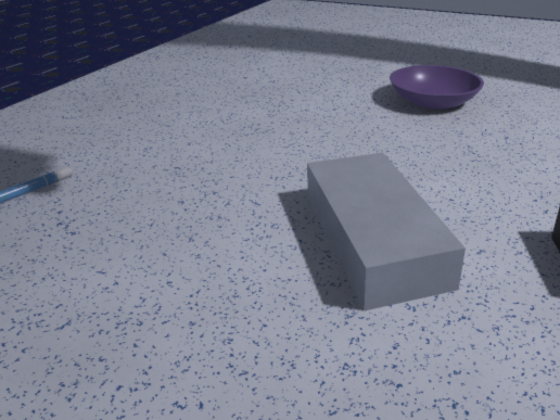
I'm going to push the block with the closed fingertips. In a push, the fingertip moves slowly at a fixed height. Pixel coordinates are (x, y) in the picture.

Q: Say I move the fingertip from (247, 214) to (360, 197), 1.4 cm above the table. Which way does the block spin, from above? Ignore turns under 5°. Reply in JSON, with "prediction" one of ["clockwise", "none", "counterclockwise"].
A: {"prediction": "clockwise"}
